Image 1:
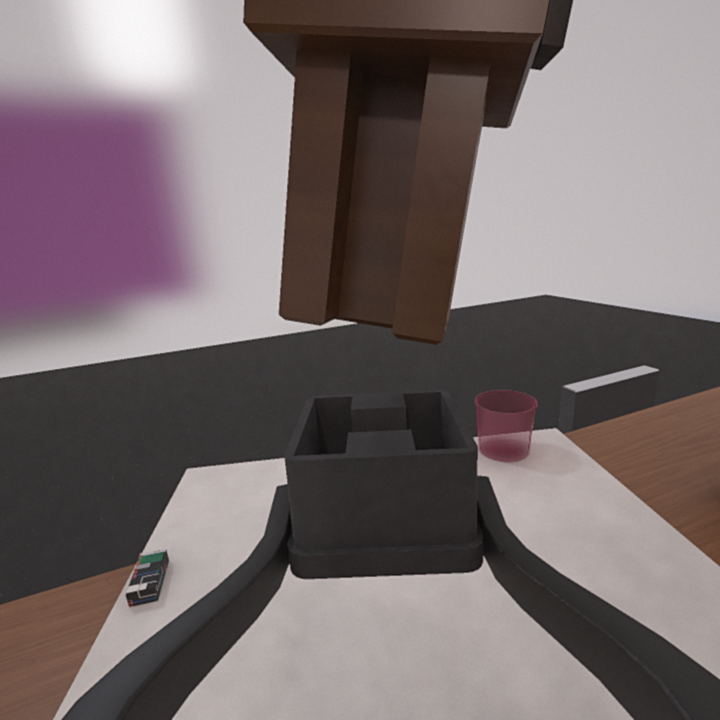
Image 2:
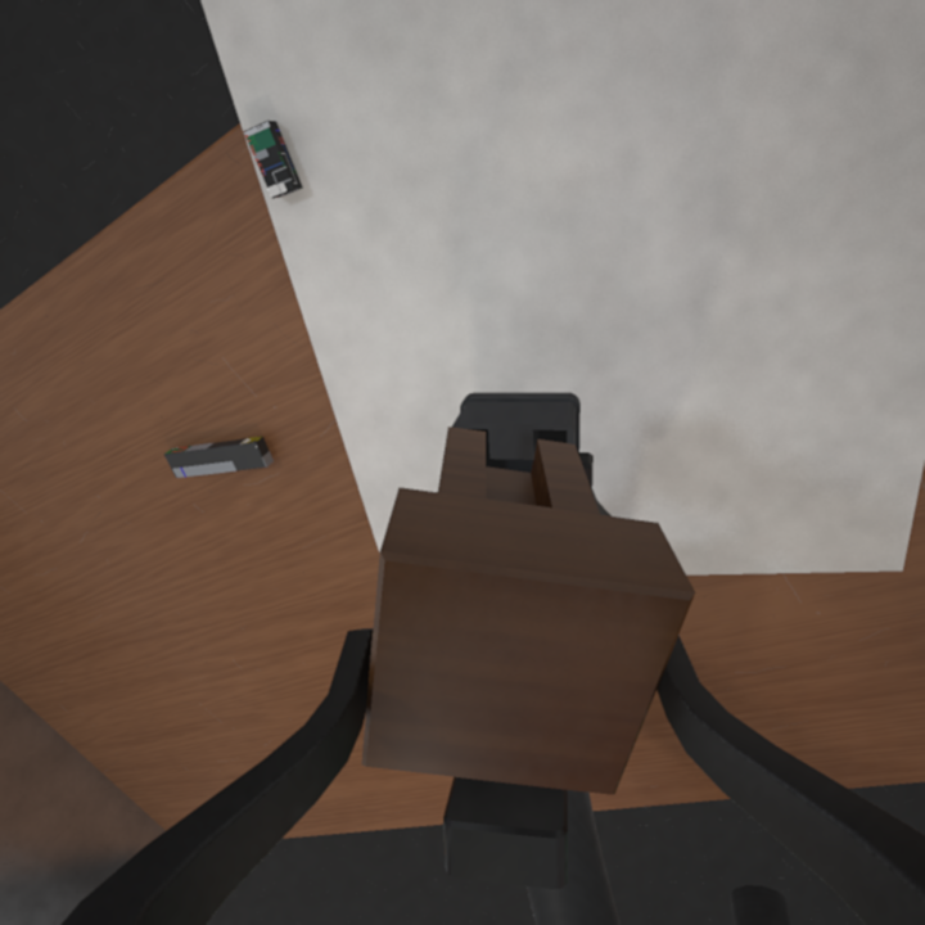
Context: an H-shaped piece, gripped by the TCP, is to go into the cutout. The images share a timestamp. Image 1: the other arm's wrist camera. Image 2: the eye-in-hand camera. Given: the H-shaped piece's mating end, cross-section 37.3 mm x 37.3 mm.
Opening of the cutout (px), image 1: (378, 418)
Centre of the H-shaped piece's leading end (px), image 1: (373, 321)
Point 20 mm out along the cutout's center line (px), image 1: (375, 342)
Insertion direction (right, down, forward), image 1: [0.05, 0.96, 0.26]
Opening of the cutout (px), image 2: (512, 479)
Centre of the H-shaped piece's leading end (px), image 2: (501, 489)
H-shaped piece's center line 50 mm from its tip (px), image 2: (506, 593)
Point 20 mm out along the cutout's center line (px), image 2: (504, 507)
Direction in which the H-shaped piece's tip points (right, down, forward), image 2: [0.02, -0.44, 0.90]
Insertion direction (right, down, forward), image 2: [0.20, -0.43, 0.88]
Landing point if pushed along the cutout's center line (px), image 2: (511, 457)
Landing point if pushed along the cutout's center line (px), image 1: (378, 407)
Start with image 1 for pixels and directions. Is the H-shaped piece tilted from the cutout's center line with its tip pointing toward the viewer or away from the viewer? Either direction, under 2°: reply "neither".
neither
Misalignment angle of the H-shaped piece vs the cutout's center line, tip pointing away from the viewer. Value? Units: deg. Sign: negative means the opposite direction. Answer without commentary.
0
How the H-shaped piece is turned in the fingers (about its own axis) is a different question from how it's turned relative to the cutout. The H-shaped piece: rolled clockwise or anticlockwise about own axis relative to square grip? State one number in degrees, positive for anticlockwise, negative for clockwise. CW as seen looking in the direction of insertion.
-12
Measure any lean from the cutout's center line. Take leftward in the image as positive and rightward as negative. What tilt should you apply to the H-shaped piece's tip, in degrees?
-10°
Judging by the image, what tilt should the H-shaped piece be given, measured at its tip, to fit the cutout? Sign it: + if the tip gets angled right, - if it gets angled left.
10°
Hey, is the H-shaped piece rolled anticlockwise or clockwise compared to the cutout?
Clockwise
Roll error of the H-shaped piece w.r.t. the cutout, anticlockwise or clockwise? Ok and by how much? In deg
Clockwise, 12°
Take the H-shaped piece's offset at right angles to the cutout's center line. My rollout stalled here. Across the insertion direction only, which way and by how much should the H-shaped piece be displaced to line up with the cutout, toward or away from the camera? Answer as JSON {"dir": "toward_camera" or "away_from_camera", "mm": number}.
{"dir": "toward_camera", "mm": 8}
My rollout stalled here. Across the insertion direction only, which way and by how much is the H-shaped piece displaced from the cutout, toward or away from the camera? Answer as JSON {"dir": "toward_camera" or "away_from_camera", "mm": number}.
{"dir": "away_from_camera", "mm": 8}
